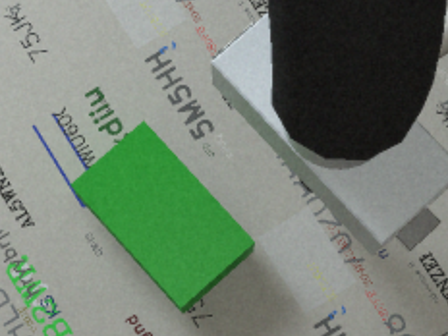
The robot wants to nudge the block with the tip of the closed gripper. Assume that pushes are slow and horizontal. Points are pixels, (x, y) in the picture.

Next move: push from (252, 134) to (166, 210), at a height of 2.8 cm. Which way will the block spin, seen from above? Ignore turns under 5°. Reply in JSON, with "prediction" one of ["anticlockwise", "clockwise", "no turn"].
{"prediction": "no turn"}
